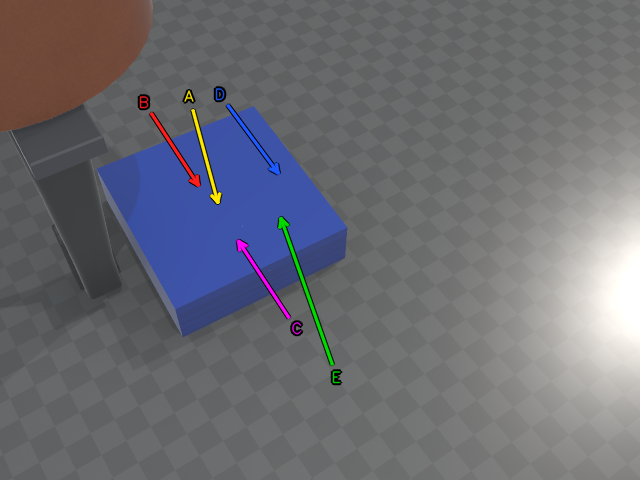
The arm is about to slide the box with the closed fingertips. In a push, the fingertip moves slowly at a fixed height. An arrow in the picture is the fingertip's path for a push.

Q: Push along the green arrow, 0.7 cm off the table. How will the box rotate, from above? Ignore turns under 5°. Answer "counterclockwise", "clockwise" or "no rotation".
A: counterclockwise
